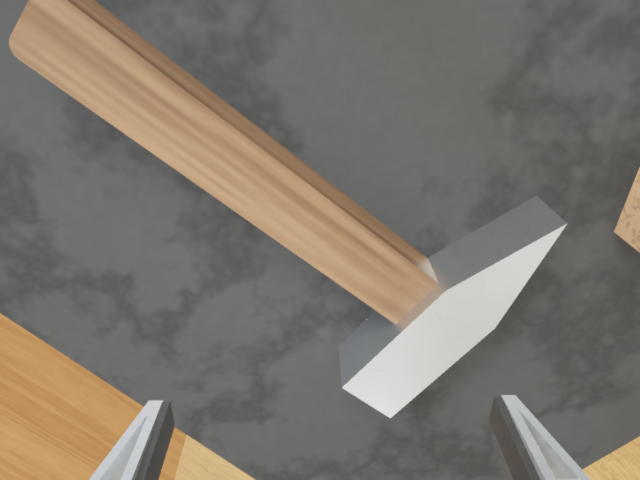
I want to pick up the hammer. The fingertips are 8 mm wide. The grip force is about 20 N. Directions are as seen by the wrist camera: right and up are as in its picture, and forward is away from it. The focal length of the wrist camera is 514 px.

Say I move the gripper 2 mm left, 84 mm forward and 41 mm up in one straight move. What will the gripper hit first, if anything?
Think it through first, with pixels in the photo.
Path of the gripper's tip: (332, 410) to (323, 235)
Height above the table: 117 mm to 23 mm
Nothing is in the way.
Answer: Nothing
